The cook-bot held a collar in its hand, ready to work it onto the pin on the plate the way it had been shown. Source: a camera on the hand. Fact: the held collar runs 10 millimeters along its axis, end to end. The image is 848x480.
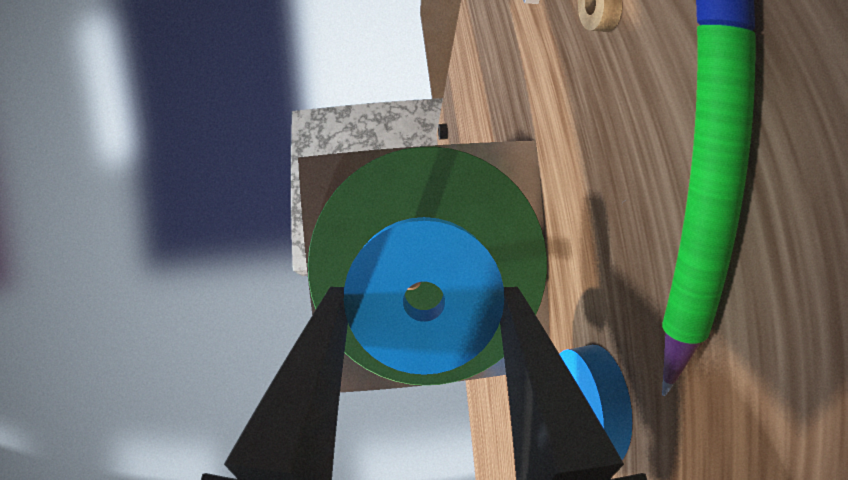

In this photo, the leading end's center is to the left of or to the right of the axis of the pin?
Right

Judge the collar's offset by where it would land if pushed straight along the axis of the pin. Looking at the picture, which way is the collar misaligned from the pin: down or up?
Down

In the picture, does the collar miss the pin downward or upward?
It misses downward in the picture.

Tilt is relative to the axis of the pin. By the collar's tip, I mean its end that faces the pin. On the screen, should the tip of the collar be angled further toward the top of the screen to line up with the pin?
No

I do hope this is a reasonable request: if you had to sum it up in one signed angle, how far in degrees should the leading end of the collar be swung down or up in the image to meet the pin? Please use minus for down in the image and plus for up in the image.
-6°
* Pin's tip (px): (410, 278)
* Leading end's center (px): (423, 291)
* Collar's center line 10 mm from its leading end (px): (424, 301)
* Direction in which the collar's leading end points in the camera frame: [0.00, -0.15, 0.99]
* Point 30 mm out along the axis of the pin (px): (416, 294)
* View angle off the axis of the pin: 8 deg
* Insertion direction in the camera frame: [-0.08, -0.04, 1.00]
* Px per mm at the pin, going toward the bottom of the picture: 3.0

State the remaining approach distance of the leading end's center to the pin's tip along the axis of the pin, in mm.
Unclear when looking along the axis: roughly 1 to 16 mm. A side view would help.
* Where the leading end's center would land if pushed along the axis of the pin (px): (420, 285)
